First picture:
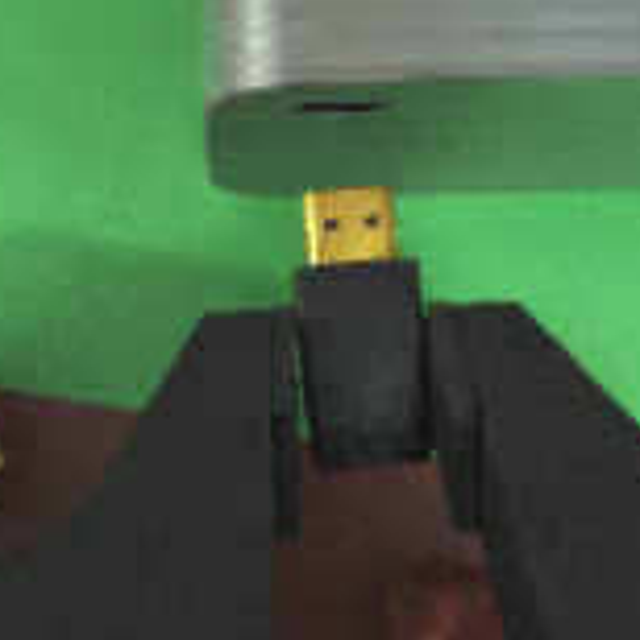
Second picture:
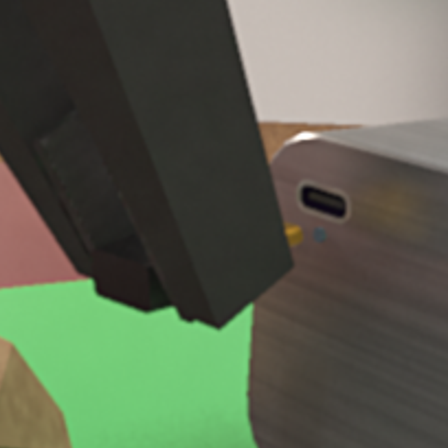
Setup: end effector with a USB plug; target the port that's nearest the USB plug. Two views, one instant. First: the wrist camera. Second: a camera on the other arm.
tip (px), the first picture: (347, 188)
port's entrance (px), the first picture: (341, 106)
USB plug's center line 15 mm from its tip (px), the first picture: (362, 351)
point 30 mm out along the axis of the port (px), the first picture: (354, 438)
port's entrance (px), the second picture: (323, 201)
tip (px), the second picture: (280, 229)
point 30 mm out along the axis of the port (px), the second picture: (127, 232)
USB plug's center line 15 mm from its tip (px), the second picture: (188, 259)
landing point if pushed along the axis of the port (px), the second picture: (323, 222)
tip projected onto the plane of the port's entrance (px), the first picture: (343, 114)

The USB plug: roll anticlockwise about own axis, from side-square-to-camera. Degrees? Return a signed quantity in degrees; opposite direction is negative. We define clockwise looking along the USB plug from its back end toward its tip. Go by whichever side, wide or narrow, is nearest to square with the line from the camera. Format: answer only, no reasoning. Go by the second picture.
-23

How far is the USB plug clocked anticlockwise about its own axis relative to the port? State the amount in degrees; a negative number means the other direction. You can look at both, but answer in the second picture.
+3

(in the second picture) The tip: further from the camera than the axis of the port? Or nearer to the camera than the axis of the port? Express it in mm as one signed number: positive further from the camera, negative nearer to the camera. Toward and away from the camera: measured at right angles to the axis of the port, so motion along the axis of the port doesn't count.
+0.5

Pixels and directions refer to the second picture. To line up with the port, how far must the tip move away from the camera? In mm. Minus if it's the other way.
-0.5

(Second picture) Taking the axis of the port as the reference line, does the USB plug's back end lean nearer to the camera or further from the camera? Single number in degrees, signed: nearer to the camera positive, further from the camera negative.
+2

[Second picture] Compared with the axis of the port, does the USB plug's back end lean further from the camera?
no

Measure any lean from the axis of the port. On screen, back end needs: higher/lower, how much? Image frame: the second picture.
Higher, 6°

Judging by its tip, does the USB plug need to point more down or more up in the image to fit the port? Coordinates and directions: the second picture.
down

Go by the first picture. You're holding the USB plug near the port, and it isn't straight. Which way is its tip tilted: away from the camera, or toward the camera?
toward

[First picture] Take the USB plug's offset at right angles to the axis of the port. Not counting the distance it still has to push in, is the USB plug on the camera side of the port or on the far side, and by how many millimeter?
On the far side, 2.7 mm.
